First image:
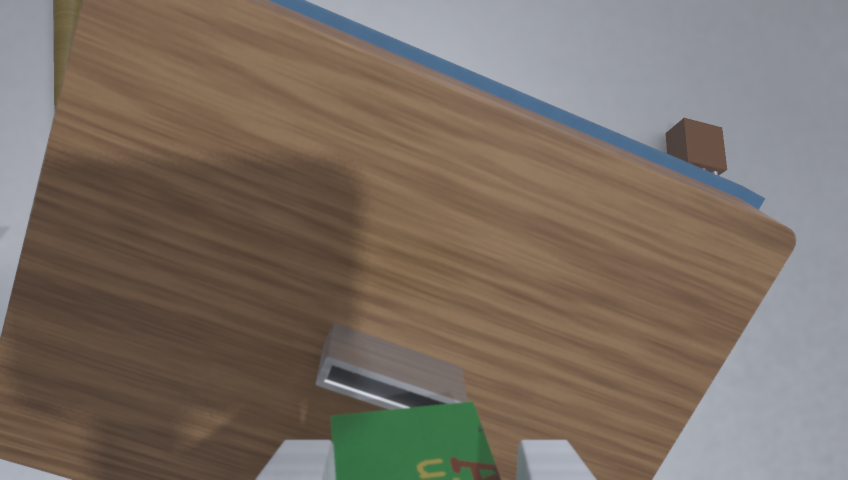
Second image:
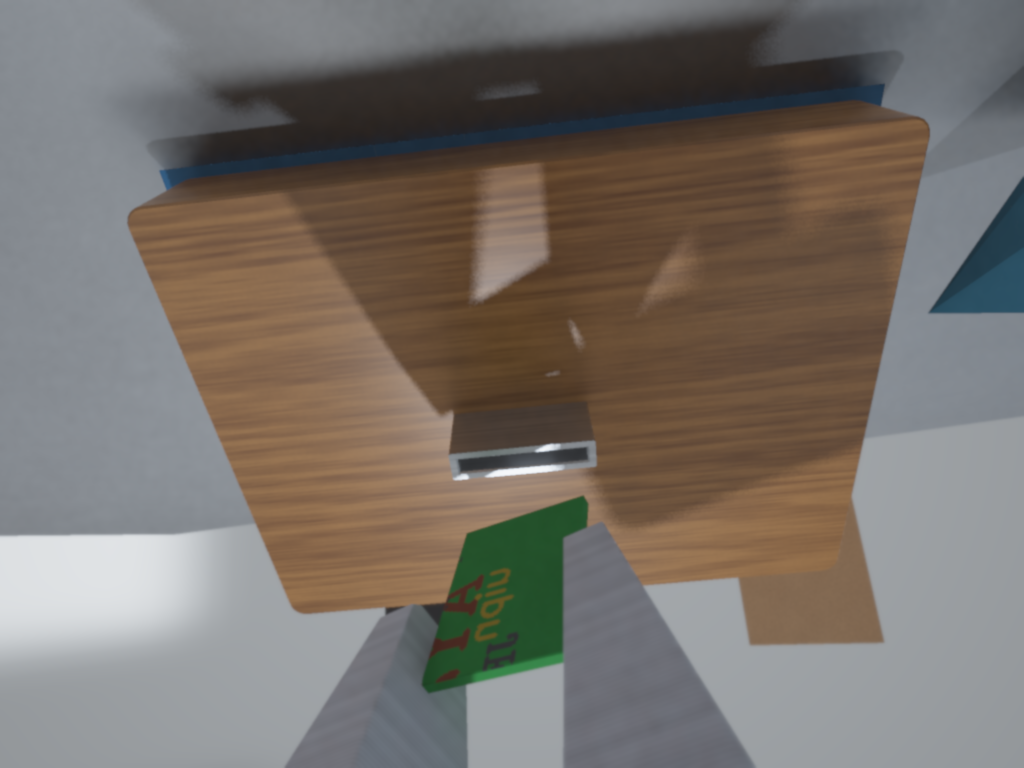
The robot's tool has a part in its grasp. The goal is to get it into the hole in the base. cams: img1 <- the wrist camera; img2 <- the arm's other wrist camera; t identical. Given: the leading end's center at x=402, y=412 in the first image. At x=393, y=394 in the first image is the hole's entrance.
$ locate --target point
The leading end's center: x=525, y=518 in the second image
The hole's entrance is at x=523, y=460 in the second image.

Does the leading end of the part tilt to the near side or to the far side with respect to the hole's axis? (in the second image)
far side
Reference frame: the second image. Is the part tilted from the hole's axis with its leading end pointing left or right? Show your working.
Leading end at x=525, y=518
30 mm back along its center line: x=498, y=661
If it were straight, that would be at x=532, y=667
The difference has a component of 33.9 px left
At about 7.15 px/mm, that's 33.9 / 7.15 = 4.7 mm
Its tail end leans asin(4.7 / 30) = 9° that way, so its leading end points right
So: right
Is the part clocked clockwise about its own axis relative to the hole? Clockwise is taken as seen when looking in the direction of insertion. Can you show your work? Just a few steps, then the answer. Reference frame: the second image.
Across its leading end, its midline runs from x=469, y=536 to x=586, y=498
Matched to the hole, that would run from x=461, y=517 to x=592, y=519
So it's rolled about 23° counterclockwise
So: no
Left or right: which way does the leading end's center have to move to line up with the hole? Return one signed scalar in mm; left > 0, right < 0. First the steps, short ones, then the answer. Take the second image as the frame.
Leading end at x=525, y=518, hole at x=523, y=460
Gap along the axis ≈ 11.5 mm
Pushed straight in, it lands at x=524, y=477
Its miss has a component of 0.4 px right
Scale that way ≈ 5.14 px/mm
Offset = 0.4 / 5.14 = 0.1 mm
So: +0.1
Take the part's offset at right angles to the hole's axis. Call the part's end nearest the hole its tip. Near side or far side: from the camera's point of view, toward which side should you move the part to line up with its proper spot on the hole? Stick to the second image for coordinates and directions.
Near side
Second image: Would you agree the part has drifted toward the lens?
No
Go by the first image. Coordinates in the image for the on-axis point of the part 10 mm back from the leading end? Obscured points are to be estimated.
x=411, y=454
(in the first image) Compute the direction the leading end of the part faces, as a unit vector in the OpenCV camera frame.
[-0.16, -0.42, 0.89]
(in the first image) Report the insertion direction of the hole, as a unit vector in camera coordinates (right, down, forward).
[-0.04, -0.33, 0.94]
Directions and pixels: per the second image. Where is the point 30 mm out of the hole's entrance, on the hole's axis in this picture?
x=528, y=582
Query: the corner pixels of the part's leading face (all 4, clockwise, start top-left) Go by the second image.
x=466, y=532, x=583, y=494, x=588, y=503, x=472, y=540
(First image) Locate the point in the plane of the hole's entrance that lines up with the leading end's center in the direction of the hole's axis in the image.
x=402, y=376
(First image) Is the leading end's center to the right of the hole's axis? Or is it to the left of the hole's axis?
right
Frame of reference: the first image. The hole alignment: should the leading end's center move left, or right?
left
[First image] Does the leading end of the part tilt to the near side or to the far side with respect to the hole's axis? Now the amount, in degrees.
near side, 6°
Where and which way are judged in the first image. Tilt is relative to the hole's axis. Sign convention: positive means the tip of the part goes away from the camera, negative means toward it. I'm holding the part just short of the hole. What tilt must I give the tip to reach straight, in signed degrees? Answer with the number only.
6
